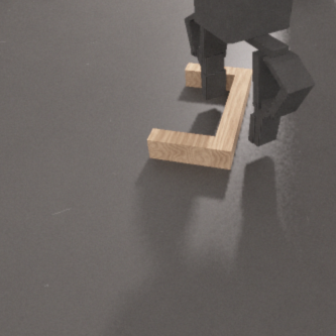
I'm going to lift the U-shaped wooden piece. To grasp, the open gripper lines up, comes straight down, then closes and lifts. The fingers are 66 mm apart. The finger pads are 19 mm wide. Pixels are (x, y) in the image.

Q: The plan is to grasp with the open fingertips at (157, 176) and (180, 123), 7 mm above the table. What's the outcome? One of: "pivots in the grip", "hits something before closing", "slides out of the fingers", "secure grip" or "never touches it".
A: secure grip
